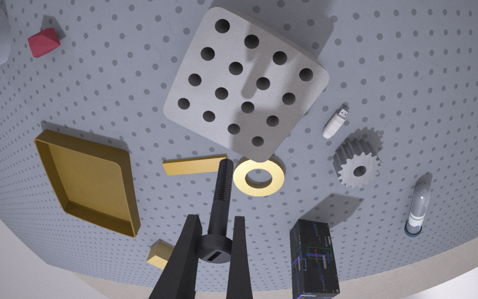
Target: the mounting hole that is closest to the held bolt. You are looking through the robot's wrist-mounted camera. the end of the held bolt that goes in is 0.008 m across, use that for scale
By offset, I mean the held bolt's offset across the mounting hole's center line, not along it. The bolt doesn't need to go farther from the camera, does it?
Yes, it does.
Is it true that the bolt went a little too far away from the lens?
No
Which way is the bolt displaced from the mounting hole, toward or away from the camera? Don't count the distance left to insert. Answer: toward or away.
toward
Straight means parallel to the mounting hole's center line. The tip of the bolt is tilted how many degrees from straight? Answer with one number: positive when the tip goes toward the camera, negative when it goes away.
+3°
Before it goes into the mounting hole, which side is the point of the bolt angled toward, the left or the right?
It's angled toward the left.
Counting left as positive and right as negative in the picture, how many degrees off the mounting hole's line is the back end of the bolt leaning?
-2°
